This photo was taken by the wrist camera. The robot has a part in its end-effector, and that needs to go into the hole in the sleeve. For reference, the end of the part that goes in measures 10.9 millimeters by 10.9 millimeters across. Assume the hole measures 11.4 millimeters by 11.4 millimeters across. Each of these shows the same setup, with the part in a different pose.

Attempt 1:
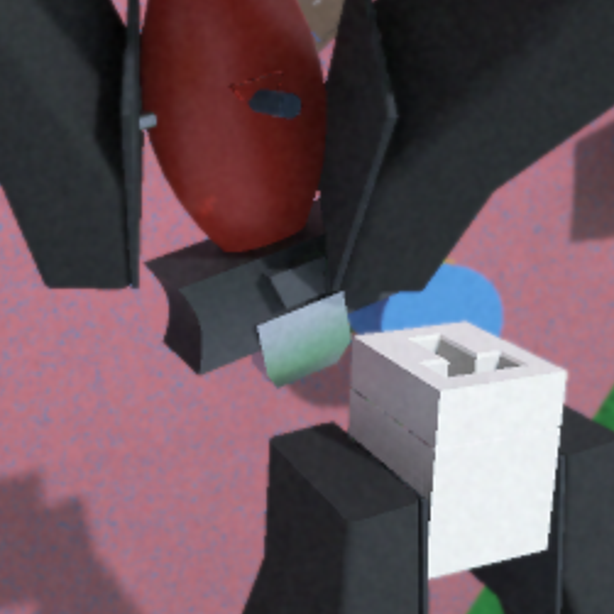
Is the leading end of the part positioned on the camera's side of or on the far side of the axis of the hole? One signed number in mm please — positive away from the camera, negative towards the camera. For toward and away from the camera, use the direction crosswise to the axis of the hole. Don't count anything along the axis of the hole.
-12

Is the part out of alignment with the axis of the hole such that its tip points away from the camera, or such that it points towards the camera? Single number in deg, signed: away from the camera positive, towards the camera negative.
9

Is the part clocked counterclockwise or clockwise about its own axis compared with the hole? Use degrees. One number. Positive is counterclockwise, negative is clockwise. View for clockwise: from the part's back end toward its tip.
2

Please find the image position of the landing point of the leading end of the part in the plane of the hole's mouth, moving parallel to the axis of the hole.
(289, 371)

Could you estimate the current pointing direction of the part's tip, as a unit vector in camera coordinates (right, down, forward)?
[0.22, 0.93, 0.29]

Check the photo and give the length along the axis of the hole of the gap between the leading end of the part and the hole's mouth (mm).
1 mm

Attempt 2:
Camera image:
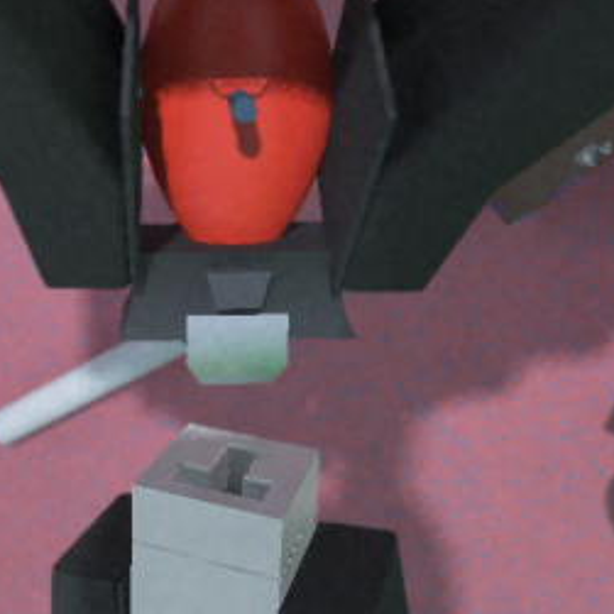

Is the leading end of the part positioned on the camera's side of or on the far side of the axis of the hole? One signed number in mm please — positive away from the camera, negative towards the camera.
-2

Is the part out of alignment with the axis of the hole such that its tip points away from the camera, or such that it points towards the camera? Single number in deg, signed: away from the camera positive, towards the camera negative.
6

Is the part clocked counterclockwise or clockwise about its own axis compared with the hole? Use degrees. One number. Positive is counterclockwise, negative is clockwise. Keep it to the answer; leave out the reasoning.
23

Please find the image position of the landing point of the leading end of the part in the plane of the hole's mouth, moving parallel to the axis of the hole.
(229, 476)

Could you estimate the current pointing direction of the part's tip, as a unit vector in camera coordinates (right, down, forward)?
[0.01, 0.96, 0.27]

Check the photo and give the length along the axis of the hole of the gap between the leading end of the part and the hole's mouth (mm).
14 mm

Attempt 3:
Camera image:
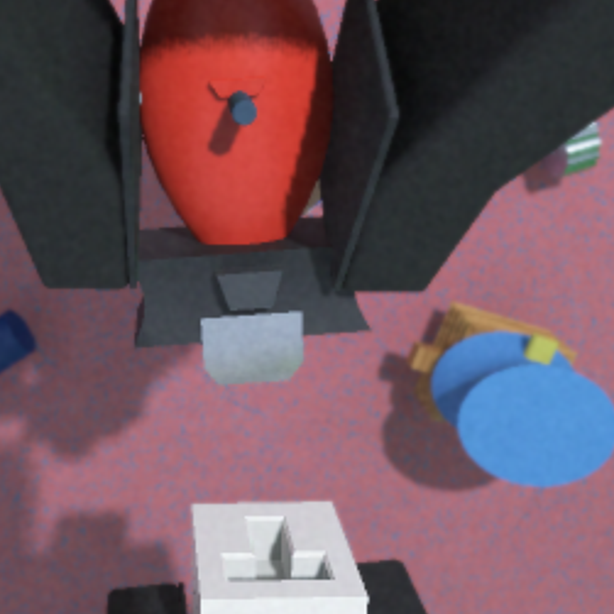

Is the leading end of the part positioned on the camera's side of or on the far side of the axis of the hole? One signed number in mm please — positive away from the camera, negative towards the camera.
4

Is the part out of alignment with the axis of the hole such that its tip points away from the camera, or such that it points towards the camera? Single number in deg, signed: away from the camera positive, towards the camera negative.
5

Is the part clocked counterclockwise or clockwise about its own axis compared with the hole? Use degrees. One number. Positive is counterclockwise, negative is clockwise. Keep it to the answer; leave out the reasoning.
-2

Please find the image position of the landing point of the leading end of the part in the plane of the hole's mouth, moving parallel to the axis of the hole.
(247, 526)

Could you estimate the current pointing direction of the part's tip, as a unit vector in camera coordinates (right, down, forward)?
[0.08, 0.96, 0.28]

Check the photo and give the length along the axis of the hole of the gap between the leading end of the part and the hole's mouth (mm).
21 mm

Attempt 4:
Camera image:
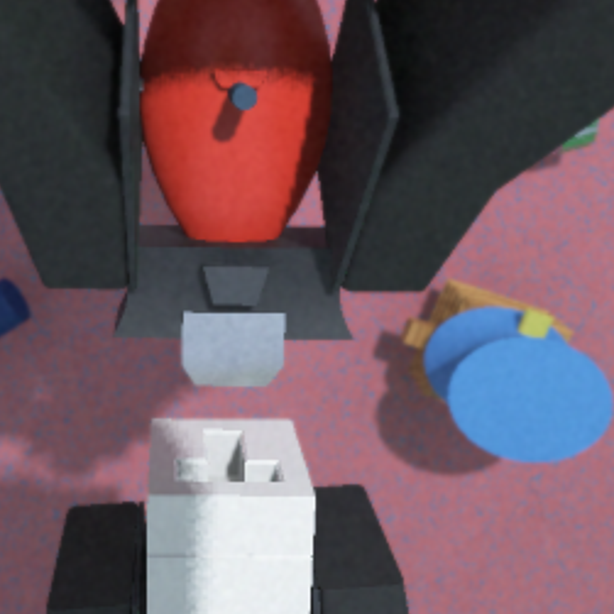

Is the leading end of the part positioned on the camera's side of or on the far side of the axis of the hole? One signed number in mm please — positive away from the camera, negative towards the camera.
0

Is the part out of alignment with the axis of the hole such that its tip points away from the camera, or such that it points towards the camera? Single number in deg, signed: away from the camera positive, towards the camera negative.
0

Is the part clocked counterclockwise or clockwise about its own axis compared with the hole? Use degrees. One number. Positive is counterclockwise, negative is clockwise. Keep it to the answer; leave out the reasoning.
0

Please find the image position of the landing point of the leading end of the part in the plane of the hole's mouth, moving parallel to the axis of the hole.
(226, 454)

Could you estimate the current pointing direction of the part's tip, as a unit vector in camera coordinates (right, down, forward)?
[-0.01, 0.98, 0.19]

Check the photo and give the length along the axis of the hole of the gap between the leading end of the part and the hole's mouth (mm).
10 mm

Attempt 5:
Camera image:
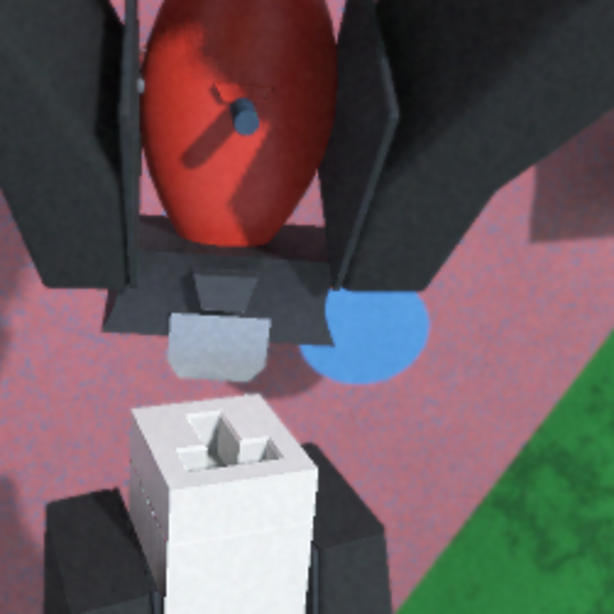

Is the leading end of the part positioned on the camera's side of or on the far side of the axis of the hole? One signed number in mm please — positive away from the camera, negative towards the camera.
-1

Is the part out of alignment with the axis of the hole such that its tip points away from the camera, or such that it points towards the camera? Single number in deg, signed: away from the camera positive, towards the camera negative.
4

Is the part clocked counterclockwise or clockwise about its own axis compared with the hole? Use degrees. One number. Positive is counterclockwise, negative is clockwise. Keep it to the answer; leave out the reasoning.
-17

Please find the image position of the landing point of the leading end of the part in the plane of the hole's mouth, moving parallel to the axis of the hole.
(207, 442)

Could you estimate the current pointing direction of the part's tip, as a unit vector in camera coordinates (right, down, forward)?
[-0.07, 0.94, 0.34]

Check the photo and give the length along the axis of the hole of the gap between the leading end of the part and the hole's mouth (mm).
11 mm

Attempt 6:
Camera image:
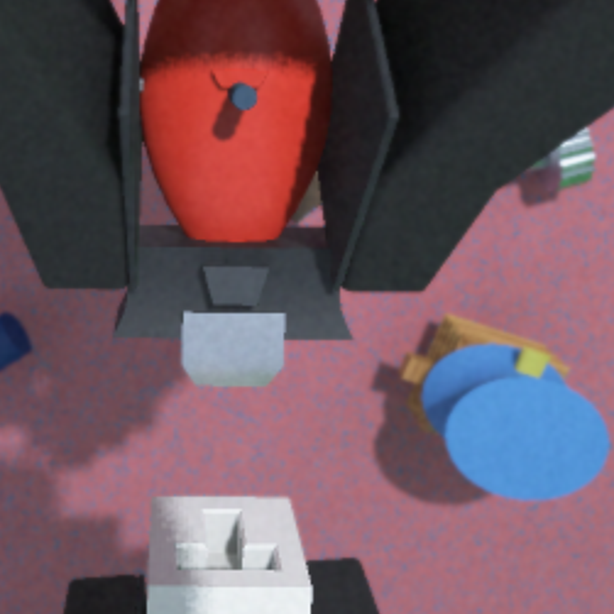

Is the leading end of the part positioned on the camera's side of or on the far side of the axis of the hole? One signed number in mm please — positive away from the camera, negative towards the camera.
0

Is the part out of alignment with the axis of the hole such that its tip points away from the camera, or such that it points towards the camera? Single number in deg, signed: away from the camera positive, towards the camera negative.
0

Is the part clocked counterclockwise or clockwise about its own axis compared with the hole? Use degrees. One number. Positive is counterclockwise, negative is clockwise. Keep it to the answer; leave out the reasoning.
0

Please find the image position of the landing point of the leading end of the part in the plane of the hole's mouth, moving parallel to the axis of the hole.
(224, 537)

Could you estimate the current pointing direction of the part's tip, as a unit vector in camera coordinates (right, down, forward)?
[-0.01, 0.98, 0.19]

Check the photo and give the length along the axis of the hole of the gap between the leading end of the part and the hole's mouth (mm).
21 mm

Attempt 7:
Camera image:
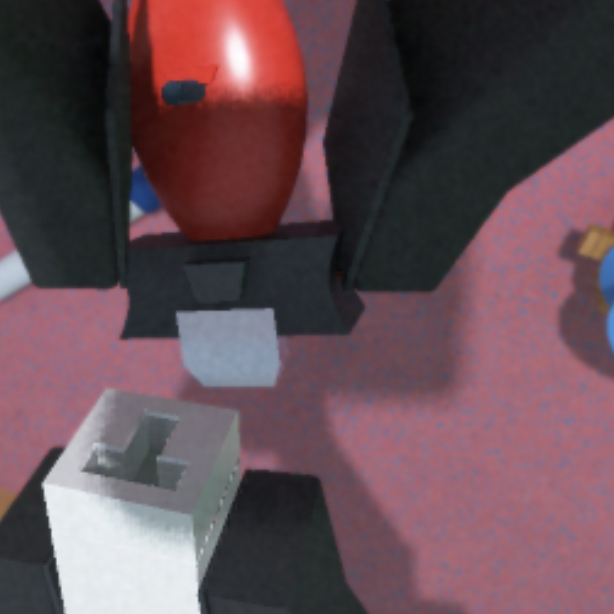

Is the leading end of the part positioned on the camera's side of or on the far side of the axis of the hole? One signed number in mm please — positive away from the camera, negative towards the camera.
-1

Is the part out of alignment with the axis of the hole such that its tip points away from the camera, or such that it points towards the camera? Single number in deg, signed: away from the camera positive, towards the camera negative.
-18

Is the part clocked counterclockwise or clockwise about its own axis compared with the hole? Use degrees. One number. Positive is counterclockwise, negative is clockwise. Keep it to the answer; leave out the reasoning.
0

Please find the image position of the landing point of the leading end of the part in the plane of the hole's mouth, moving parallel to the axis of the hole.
(251, 444)

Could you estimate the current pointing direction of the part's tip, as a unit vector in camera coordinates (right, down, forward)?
[0.14, 0.99, 0.10]

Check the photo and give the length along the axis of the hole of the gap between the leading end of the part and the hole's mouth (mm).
10 mm

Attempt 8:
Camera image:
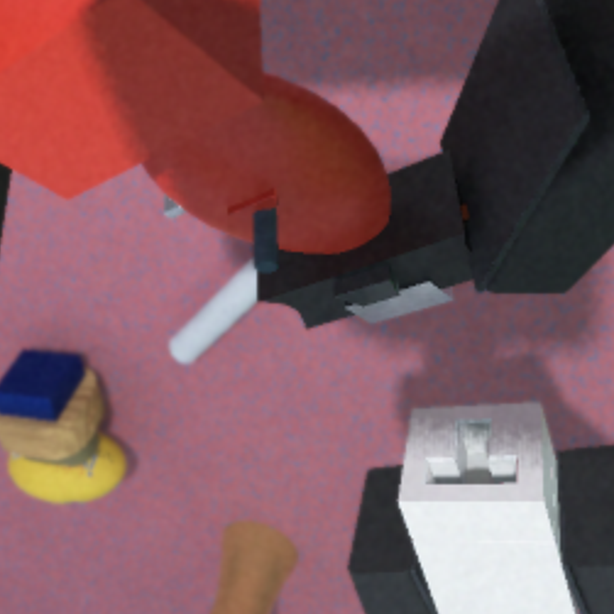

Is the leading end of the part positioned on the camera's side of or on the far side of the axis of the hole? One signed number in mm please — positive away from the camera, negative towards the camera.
0

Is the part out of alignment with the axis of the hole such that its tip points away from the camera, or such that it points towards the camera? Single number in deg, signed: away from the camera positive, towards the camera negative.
29

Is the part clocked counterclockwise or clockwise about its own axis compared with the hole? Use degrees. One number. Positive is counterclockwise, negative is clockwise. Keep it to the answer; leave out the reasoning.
1

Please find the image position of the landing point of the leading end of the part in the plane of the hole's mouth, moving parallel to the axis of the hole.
(469, 450)

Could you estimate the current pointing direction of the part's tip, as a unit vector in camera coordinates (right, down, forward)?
[0.67, 0.42, 0.61]

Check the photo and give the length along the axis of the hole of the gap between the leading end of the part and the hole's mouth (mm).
28 mm
